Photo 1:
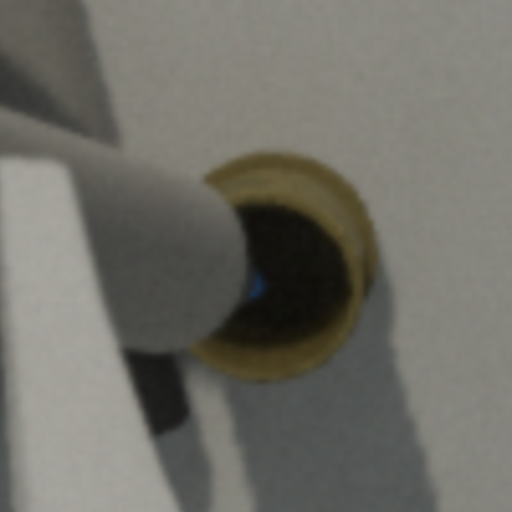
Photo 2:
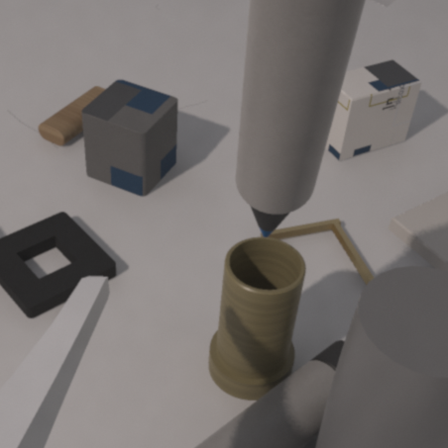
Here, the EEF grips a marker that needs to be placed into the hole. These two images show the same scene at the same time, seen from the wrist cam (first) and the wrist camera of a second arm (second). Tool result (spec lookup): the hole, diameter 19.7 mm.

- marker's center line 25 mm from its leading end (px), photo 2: (274, 184)
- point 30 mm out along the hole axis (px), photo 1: (249, 323)
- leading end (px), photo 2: (265, 234)
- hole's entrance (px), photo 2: (265, 263)
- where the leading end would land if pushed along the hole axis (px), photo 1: (258, 274)
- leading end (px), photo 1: (254, 286)
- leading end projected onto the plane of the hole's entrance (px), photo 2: (261, 265)
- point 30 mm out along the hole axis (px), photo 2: (278, 175)
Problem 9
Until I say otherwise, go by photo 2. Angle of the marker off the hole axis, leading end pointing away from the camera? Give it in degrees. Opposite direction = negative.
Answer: 21
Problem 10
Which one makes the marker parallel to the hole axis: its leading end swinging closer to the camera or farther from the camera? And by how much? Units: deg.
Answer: 21° closer
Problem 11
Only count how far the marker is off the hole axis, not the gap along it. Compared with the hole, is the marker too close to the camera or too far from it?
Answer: Too close
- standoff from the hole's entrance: 11.4 mm
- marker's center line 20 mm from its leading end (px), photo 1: (185, 268)
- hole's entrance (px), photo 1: (260, 287)
